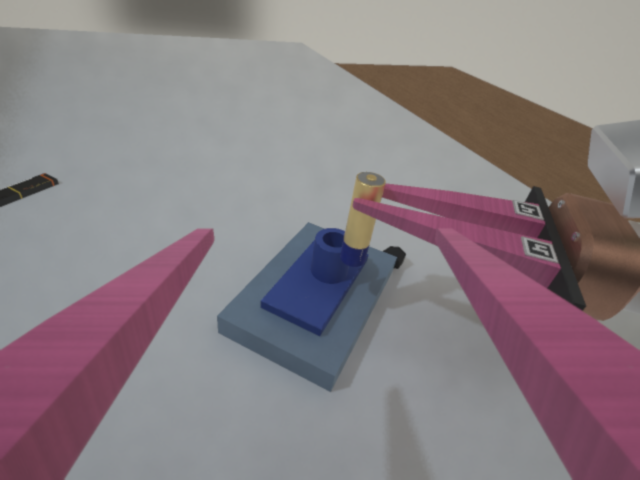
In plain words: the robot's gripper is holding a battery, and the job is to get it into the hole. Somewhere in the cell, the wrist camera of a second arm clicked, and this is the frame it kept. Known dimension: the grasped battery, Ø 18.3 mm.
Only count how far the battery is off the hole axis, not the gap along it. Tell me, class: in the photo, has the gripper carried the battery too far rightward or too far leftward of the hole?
It has carried it too far rightward.

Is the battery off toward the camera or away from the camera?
toward the camera
